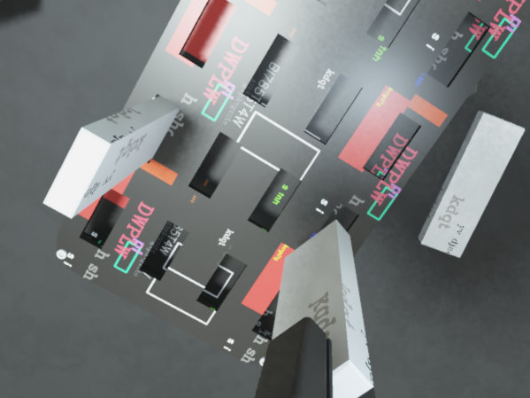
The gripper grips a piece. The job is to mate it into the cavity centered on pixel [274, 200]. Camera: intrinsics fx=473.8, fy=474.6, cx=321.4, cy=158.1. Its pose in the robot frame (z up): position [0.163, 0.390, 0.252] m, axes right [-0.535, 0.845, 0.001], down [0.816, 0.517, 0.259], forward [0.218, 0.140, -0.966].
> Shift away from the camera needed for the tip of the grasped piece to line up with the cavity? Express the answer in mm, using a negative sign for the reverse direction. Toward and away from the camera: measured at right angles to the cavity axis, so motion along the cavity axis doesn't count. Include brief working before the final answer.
Tip at (317, 246), cavity at (274, 200)
Gap along the axis ≈ 15.4 mm
Pushed straight in, it lands at (317, 229)
Its miss has a component of 22.4 px away from the camera
Scale that way ≈ 2.35 px/mm
Offset = 22.4 / 2.35 = 9.5 mm
Final answer: -9.5
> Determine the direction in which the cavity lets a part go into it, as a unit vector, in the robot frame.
[0.00, 0.00, -1.00]
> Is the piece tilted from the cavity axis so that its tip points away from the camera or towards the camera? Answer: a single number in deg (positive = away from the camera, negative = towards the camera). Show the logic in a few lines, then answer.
Tip at (317, 246)
30 mm back along its center line: (316, 286)
If it were straight, that would be at (316, 288)
The difference has a component of 2.1 px towards the camera
At about 2.92 px/mm, that's 2.1 / 2.92 = 0.7 mm
Its rear end leans asin(0.7 / 30) = 1° that way, so its tip points away from the camera
Final answer: 1
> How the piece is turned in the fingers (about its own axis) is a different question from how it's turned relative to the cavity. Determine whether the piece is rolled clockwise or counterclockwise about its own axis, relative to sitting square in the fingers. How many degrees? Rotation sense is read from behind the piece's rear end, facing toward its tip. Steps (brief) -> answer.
Across its tip, its midline runs from (293, 263) to (341, 227)
Square in the fingers, that would run from (293, 263) to (341, 227)
So it's rolled about 0°
Final answer: 0 deg
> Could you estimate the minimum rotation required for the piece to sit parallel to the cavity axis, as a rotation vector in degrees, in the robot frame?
[-1, 1, 0]
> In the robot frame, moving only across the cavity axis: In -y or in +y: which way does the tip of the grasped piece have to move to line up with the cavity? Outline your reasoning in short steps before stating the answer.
Move right ≈ -18.6 mm, along [-0.41, 0.91, 0.00]
Move away from the camera ≈ -9.5 mm, along [0.91, 0.41, 0.00]
y: -18.6 × 0.91 + -9.5 × 0.41 = -20.8 mm
Final answer: -y
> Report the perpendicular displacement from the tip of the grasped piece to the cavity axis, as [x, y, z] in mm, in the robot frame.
[-1.1, -20.8, 0.0]
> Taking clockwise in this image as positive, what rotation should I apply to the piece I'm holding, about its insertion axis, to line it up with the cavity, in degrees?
-19°
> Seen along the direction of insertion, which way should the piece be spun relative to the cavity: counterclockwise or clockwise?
It should be spun counterclockwise.
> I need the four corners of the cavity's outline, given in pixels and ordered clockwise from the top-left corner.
(280, 167), (302, 180), (268, 232), (247, 220)
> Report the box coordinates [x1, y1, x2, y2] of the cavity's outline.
[247, 167, 302, 232]
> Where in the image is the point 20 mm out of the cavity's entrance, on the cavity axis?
(268, 220)
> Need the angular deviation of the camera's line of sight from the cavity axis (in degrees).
21
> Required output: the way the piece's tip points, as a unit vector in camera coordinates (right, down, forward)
[0.00, -0.24, 0.97]
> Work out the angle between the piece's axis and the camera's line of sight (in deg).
24
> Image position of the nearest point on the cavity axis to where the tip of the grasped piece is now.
(270, 215)
